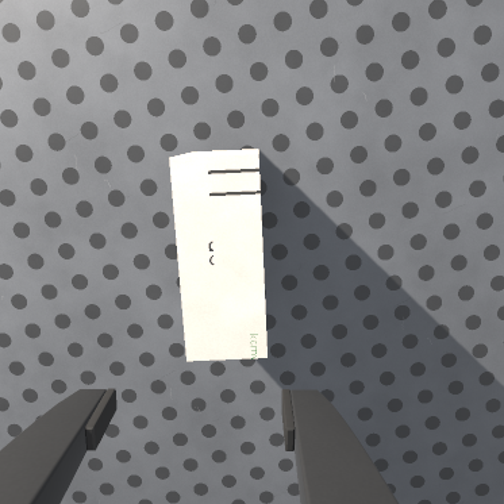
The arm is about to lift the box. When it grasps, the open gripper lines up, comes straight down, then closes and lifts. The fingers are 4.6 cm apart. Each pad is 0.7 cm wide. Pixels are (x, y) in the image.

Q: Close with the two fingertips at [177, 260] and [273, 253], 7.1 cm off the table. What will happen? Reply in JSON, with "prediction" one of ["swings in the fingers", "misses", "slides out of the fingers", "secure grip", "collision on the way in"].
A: {"prediction": "secure grip"}
